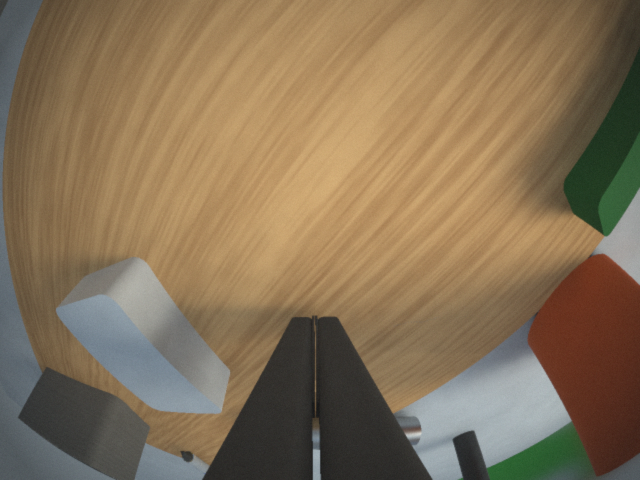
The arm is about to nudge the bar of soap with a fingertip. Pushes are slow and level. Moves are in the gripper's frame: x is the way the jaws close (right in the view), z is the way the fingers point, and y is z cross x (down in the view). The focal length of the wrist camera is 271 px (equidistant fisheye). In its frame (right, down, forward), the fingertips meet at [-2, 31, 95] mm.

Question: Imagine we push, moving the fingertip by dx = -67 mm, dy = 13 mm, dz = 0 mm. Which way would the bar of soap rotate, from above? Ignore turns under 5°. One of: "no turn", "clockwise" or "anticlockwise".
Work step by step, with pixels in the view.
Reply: The push goes from [314, 326] to [163, 337].
In the view, it goes mostly left.
The center of mass is at [144, 349]. Projected to the push's height, it's at [149, 341].
The push's line passes through the center of mass.
Pushing left, through the center of mass, slides it with almost no turn.
Answer: no turn

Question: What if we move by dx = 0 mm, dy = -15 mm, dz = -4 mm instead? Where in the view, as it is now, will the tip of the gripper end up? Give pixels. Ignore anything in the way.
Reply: [314, 302]

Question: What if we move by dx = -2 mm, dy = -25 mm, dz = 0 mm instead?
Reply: [308, 270]
